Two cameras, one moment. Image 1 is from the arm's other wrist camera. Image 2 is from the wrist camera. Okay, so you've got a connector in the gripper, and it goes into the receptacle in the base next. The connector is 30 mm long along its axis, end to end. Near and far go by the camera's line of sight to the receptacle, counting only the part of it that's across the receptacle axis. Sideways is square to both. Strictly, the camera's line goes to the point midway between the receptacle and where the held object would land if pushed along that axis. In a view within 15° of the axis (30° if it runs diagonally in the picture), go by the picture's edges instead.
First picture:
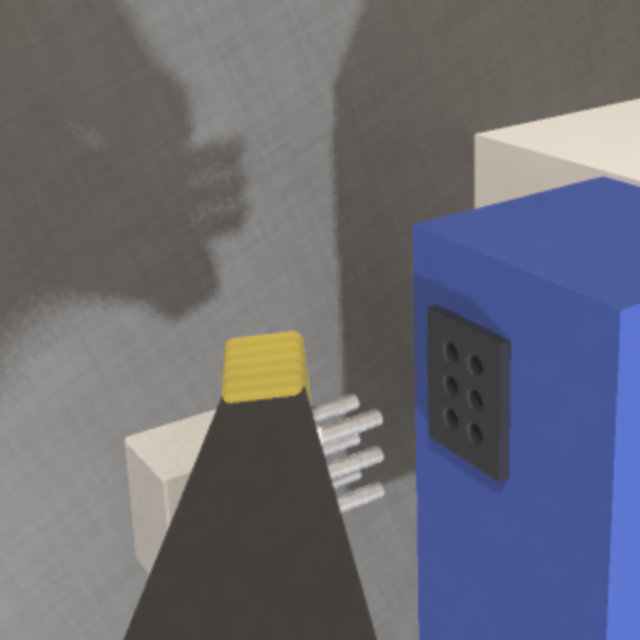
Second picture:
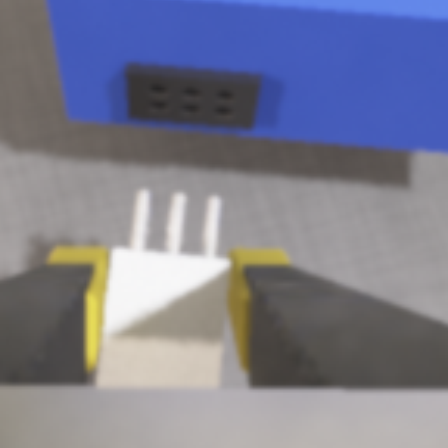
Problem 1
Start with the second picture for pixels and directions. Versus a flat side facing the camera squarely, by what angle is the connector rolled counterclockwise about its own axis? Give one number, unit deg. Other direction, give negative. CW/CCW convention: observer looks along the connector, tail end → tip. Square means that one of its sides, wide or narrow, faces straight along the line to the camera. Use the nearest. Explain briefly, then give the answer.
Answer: Across its tip, its midline runs from (139, 200) to (218, 207)
Square to the camera, that would run from (139, 199) to (218, 208)
So it's rolled about 2° counterclockwise
Answer: +2
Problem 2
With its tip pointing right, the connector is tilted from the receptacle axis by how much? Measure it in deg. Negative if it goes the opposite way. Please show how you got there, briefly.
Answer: Tip at (179, 203)
20 mm back along its center line: (164, 335)
If it were straight, that would be at (164, 335)
The difference has a component of 0.5 px left
At about 7.13 px/mm, that's 0.5 / 7.13 = 0.1 mm
Its tail end leans asin(0.1 / 20) = 0° that way
Answer: 0
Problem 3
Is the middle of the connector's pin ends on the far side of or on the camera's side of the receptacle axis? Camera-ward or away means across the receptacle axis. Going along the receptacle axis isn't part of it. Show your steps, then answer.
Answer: The second picture: tip at (179, 203), receptacle at (191, 102)
The first picture: tip at (366, 445), receptacle at (462, 393)
Let g be the gap along the axis, d the offset away from the second picture's camera, and s the offset to the right in the second picture
s ≈ -0.2 mm
In the second picture it looks 14.6 mm out along the axis: 0.88 g + 0.47 d = 14.6
In the first picture it looks 2.2 mm across the axis (down is positive): -0.58 d + 0.81 s = 2.2
Solving: g = 18.8 mm, d = -4.1 mm
Answer: Camera's side
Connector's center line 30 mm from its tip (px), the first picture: (149, 521)
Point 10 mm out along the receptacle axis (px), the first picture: (403, 413)
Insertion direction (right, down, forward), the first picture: [0.87, -0.19, 0.46]
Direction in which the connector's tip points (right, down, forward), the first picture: [0.87, -0.19, 0.46]
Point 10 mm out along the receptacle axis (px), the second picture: (185, 161)
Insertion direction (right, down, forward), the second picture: [0.12, -0.95, 0.30]
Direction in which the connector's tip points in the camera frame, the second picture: [0.12, -0.95, 0.30]
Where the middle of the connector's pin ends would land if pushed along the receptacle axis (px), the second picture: (191, 90)
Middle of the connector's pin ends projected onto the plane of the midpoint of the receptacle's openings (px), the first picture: (481, 403)
